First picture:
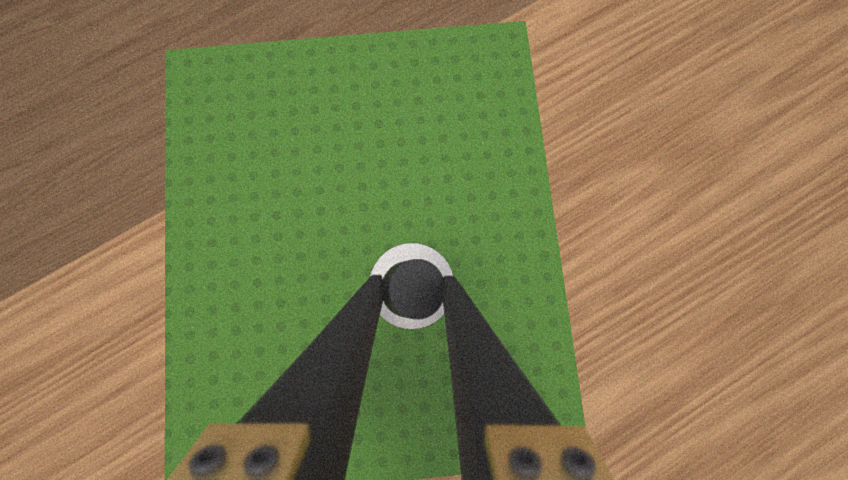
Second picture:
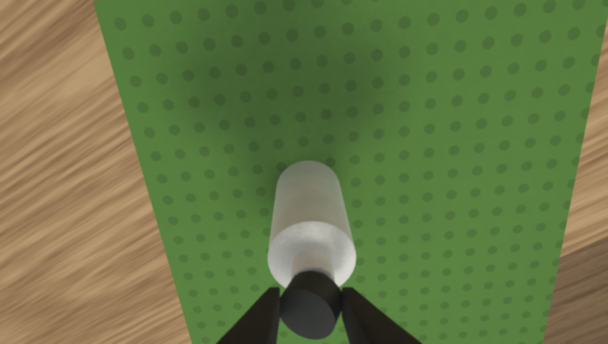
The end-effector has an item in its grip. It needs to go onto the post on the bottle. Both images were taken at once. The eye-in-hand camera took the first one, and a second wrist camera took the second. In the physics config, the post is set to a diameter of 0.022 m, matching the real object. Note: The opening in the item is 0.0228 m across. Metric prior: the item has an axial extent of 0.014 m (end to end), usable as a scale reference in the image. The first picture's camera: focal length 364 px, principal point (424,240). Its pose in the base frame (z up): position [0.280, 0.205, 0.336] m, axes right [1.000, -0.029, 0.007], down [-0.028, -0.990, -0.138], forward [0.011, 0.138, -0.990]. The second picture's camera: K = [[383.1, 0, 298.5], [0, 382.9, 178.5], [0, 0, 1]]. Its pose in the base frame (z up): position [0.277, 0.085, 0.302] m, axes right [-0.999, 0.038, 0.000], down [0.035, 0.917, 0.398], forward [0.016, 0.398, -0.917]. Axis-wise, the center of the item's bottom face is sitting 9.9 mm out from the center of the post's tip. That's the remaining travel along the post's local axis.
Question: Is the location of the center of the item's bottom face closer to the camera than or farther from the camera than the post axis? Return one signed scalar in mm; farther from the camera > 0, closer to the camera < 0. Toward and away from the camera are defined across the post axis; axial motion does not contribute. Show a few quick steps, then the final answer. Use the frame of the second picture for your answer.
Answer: Leading end at (316,294), post at (313,284)
Gap along the axis ≈ 9.9 mm
Pushed straight on, it lands at (315,281)
Its miss has a component of 3.4 px closer to the camera
Scale that way ≈ 1.64 px/mm
Offset = 3.4 / 1.64 = 2.1 mm
So: -2.1

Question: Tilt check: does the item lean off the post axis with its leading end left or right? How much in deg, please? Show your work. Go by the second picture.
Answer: Leading end at (316,294)
10 mm back along its center line: (308,309)
If it were straight, that would be at (317,310)
The difference has a component of 8.3 px left
At about 2.25 px/mm, that's 8.3 / 2.25 = 3.7 mm
Its back end leans asin(3.7 / 10) = 22° that way, so its leading end points right
So: Right, 22°

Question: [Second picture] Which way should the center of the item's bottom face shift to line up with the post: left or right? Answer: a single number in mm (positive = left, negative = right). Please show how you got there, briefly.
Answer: Leading end at (316,294), post at (313,284)
Gap along the axis ≈ 9.9 mm
Pushed straight on, it lands at (315,281)
Its miss has a component of 2.4 px right
Scale that way ≈ 2.03 px/mm
Offset = 2.4 / 2.03 = 1.2 mm
So: +1.2
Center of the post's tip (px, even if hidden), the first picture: (410,284)
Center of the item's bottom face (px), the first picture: (407,288)
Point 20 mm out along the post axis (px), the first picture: (409,284)
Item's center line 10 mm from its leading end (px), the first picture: (415,288)
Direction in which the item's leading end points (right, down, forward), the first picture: [-0.38, 0.12, 0.92]
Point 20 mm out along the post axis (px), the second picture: (314,314)
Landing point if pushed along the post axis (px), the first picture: (408,289)

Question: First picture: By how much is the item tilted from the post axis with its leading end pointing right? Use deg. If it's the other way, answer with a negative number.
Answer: -22

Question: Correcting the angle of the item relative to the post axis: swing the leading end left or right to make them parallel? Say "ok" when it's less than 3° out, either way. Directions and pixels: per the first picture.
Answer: Right
